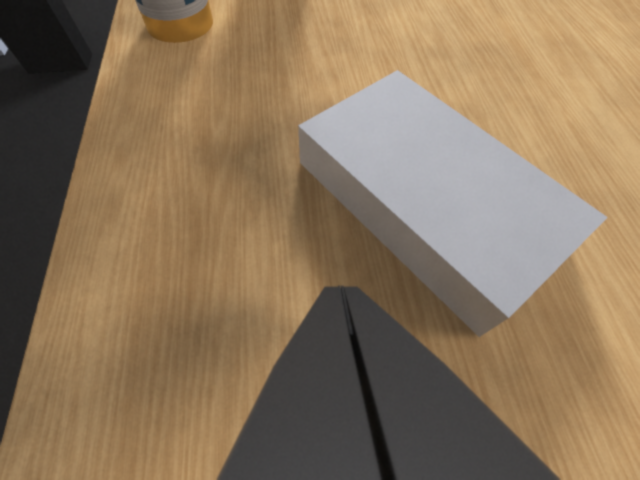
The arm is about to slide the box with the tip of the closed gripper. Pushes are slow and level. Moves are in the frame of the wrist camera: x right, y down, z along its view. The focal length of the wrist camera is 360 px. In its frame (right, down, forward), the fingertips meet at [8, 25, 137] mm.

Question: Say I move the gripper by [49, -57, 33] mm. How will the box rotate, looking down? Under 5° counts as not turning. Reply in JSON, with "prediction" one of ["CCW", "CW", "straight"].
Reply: {"prediction": "straight"}

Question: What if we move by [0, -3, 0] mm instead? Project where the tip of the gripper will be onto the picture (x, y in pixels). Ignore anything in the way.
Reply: [340, 297]
